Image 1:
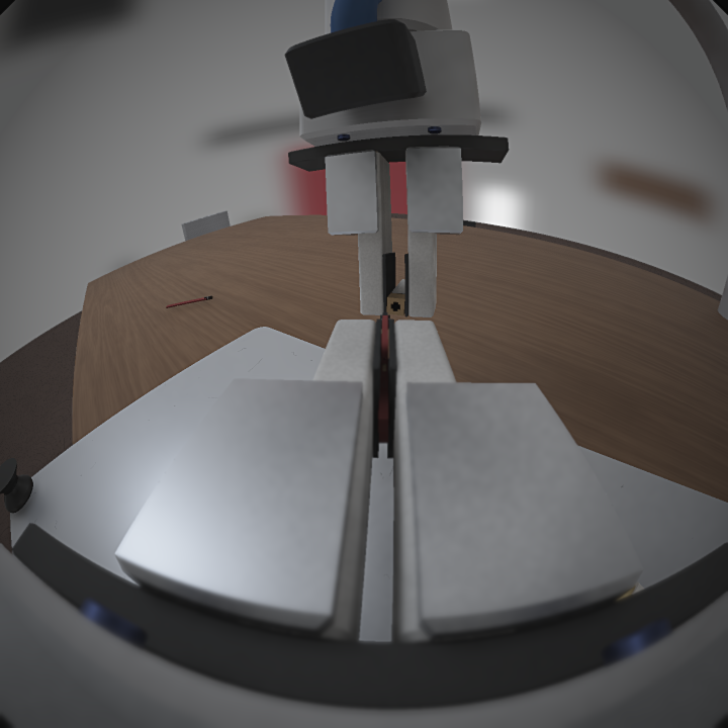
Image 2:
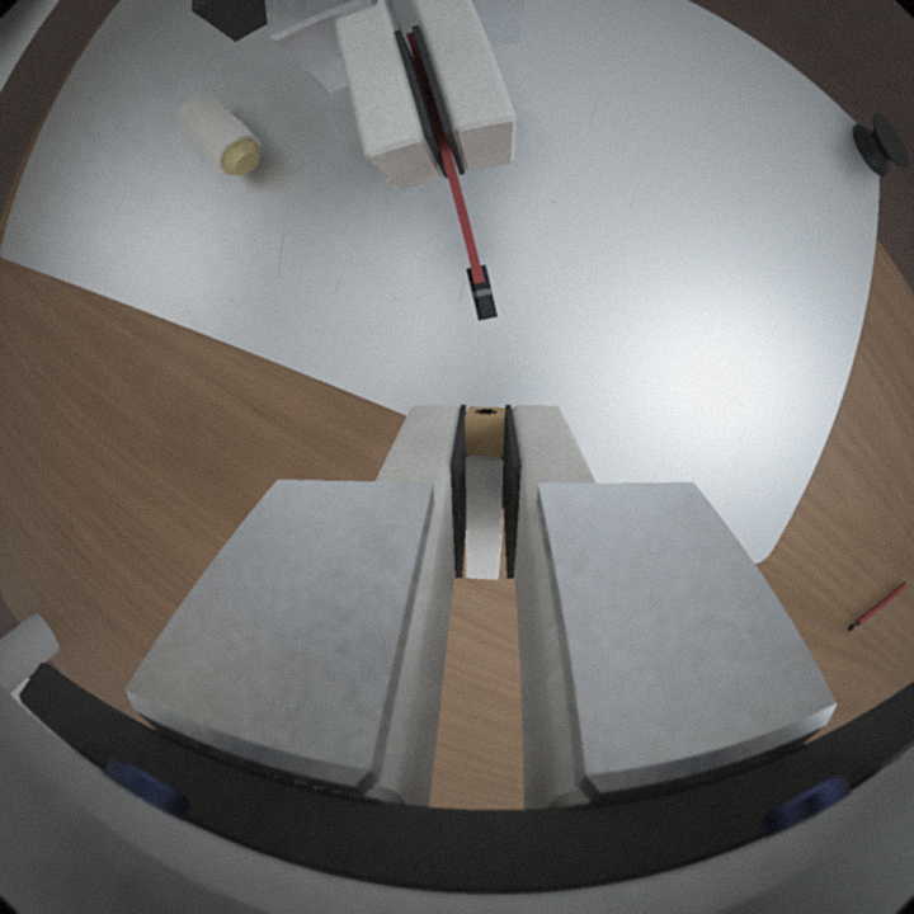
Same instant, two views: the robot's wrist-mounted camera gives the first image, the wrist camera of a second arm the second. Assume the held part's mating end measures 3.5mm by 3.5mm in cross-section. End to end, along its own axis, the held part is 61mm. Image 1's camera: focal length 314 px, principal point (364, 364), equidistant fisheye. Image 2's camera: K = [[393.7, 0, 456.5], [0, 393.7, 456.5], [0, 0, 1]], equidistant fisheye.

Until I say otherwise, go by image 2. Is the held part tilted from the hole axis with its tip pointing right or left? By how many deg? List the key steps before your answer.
Tip at (488, 319)
50 mm back along its center line: (424, 77)
If it were straight, that would be at (481, 68)
The difference has a component of 58.1 px left
At about 5.51 px/mm, that's 58.1 / 5.51 = 10.5 mm
Its back end leans asin(10.5 / 50) = 12° that way, so its tip points right
So: right, 12°
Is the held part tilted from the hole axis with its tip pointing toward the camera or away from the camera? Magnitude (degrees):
toward, 1°
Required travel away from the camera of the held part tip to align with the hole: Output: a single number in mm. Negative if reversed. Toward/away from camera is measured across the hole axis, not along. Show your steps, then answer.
Image 2: tip at (488, 319), hole at (486, 411)
Image 1: tip at (385, 317), hole at (395, 306)
Let g be the gap along the axis, d the offset away from image 2's camera, and s the offset to the right in image 2
s ≈ 0.4 mm
In image 2 it looks 16.2 mm out along the axis: 0.96 g + 0.27 d = 16.2
In image 1 it looks 5.0 mm out along the axis: 0.34 g + 0.8 d + 0.5 s = 5.0
Solving: g = 17.2 mm, d = -1.3 mm
So: 1.3
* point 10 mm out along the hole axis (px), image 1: (390, 314)
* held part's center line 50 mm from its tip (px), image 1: (384, 397)
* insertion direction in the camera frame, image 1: [0.28, -0.45, 0.85]
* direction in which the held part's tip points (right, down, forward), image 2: [0.23, 0.91, 0.34]
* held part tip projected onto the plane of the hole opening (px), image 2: (488, 413)
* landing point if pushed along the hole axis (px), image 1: (394, 303)
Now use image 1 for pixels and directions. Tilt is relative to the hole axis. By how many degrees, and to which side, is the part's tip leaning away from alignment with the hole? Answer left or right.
12 degrees, left
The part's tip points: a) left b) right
a
